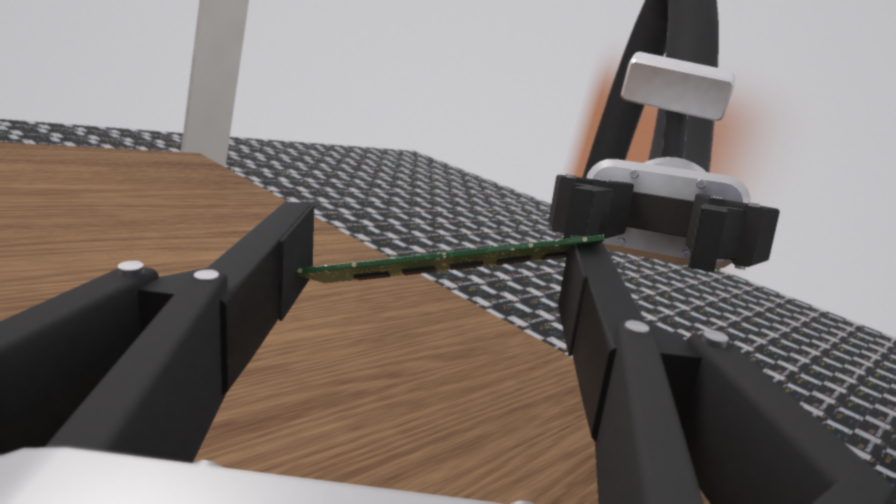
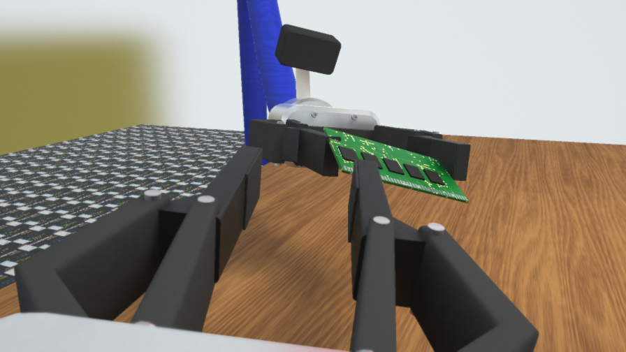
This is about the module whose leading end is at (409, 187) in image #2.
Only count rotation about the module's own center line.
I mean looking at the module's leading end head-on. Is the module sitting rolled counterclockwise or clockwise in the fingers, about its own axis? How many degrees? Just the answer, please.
13° clockwise
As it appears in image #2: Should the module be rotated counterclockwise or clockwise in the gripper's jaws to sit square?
Counterclockwise
